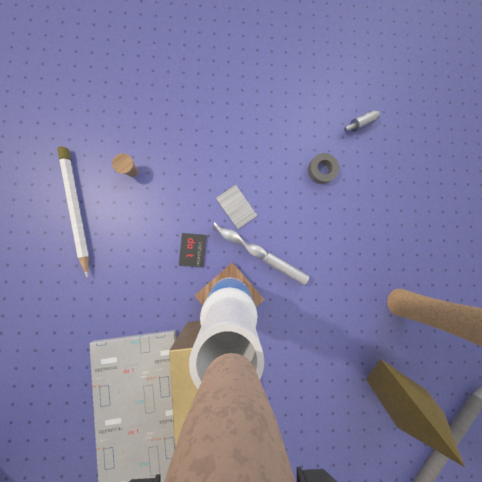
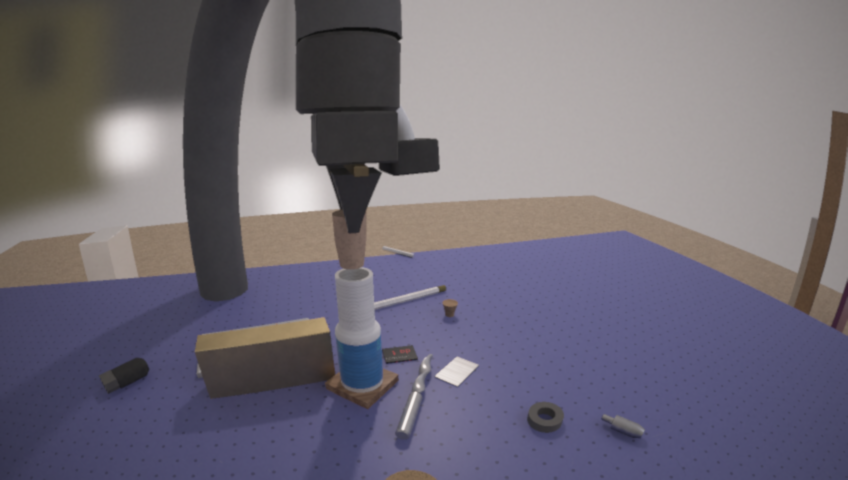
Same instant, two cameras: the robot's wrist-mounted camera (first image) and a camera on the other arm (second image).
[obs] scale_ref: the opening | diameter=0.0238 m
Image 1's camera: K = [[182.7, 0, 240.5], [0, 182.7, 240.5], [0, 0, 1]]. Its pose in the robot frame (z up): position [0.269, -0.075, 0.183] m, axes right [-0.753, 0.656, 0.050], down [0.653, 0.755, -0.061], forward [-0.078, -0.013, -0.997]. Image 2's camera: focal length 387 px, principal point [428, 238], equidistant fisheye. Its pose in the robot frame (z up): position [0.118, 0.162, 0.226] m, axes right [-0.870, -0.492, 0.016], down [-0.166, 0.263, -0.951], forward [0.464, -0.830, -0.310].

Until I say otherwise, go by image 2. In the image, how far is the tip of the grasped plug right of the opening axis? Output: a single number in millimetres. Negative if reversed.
-1.0
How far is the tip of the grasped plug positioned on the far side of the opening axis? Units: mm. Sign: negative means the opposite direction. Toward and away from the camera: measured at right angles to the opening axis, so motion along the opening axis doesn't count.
-1.7
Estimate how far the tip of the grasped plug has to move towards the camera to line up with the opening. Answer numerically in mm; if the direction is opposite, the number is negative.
-1.7
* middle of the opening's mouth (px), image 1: [227, 362]
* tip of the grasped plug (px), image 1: [230, 380]
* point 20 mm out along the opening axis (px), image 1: [225, 405]
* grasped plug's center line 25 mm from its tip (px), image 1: [230, 465]
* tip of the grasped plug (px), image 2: [351, 264]
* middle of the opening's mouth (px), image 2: [353, 274]
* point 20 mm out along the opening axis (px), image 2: [352, 249]
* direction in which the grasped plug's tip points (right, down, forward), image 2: [-0.01, 0.95, 0.31]
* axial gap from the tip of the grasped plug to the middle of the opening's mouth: 8.3 mm
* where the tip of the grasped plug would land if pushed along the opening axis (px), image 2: [352, 275]
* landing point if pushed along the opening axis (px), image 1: [230, 365]
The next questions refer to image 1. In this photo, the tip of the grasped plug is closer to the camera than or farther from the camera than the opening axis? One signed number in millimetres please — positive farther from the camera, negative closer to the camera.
1.2
